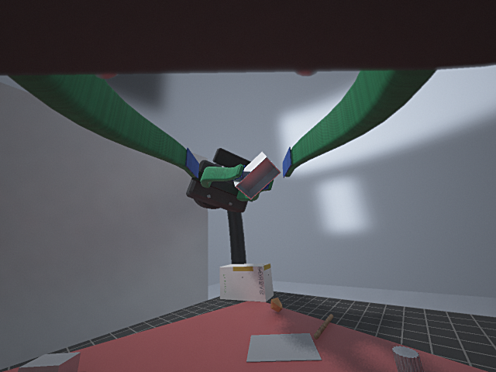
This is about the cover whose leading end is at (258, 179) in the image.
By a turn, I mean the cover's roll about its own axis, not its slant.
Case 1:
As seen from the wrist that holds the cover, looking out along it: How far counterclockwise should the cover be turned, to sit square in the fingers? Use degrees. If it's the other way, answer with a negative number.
-19
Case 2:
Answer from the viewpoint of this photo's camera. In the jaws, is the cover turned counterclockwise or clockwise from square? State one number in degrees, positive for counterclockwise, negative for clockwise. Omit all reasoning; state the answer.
-19
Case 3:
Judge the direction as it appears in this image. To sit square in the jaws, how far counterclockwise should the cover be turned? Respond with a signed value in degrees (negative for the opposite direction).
19
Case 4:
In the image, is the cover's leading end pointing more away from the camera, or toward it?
Toward
